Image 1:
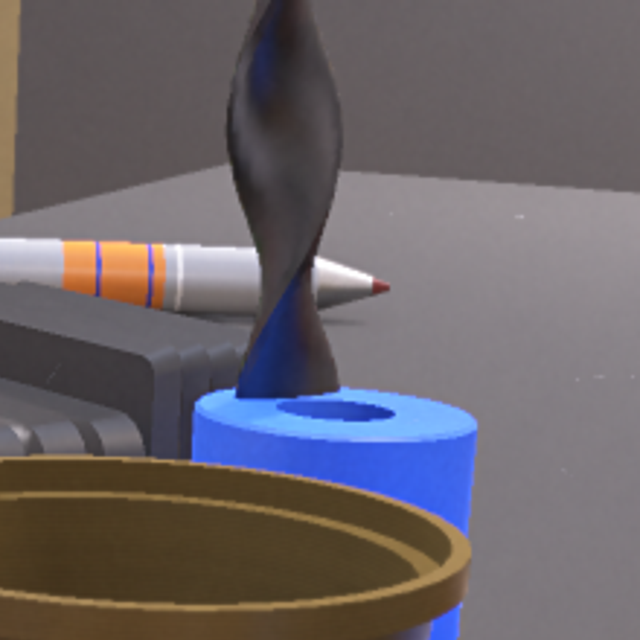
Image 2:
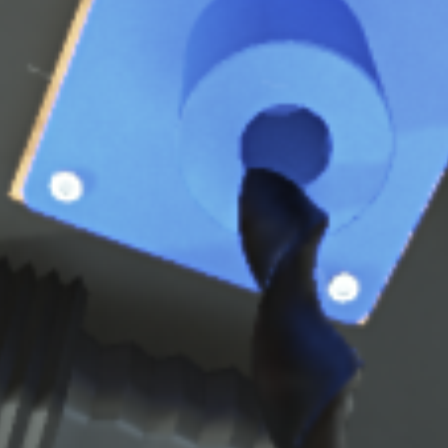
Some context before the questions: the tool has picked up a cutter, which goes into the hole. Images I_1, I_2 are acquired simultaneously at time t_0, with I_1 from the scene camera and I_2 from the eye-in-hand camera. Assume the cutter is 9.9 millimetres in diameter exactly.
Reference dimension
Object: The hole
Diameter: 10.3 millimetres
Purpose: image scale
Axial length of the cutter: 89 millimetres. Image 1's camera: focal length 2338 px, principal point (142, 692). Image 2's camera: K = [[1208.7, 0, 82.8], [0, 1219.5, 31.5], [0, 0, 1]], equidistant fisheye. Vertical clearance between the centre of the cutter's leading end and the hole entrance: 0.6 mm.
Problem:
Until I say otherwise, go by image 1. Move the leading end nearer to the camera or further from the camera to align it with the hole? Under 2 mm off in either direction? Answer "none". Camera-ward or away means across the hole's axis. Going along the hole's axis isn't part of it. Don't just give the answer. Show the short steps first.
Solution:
Image 1: leading end at (287, 394), hole at (335, 410)
Image 2: leading end at (279, 194), hole at (286, 148)
Let g be the gap along the axis, d the offset away from image 1's camera, and s the offset to the right in image 1
s ≈ -4.2 mm
In image 1 it looks 1.1 mm out along the axis: 0.99 g + 0.17 d = 1.1
In image 2 it looks -1.3 mm across the axis (right is positive): -0.91 d - 0.41 s = -1.3
Solving: g = 0.5 mm, d = 3.3 mm
So: Nearer
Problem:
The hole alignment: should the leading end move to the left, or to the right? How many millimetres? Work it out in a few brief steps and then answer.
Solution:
Leading end at (287, 394), hole at (335, 410)
Gap along the axis ≈ 0.6 mm
Pushed straight in, it lands at (287, 400)
Its miss has a component of 49.1 px to the left
Scale that way ≈ 11.61 px/mm
Offset = 49.1 / 11.61 = 4.2 mm
So: Right, 4.2 mm
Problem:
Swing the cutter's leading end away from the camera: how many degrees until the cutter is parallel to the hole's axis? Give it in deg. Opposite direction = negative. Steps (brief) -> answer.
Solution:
If it were straight, the cutter would be seen about 81° from end-on
It's seen about 80° from end-on
Its back end leans 81 - 80 = 1° nearer to the camera, so its leading end points further from the camera
So: -1
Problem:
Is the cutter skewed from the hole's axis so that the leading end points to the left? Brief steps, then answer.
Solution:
Leading end at (287, 394)
20 mm back along its center line: (284, 158)
If it were straight, that would be at (304, 159)
The difference has a component of 19.9 px to the left
At about 11.85 px/mm, that's 19.9 / 11.85 = 1.7 mm
Its back end leans asin(1.7 / 20) = 5° that way, so its leading end points to the right
So: No
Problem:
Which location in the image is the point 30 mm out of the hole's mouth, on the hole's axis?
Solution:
(364, 47)
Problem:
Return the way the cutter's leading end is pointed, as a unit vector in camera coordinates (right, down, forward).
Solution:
[0.03, 0.96, 0.29]
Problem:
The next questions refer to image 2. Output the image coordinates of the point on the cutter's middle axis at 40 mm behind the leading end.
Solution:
(317, 435)
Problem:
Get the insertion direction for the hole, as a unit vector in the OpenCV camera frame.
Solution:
[0.11, -0.31, 0.94]
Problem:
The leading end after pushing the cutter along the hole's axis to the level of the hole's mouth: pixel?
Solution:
(279, 192)
